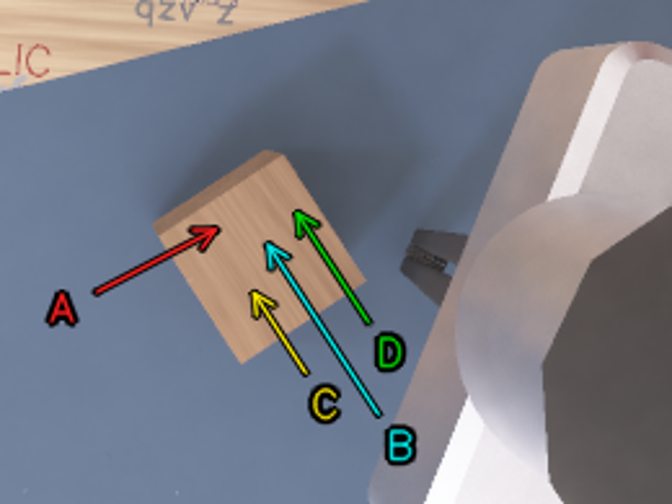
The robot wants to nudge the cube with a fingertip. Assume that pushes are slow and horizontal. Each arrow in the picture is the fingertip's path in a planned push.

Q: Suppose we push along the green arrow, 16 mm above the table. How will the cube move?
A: It slides, and turns counterclockwise by about 40° (seen from above).
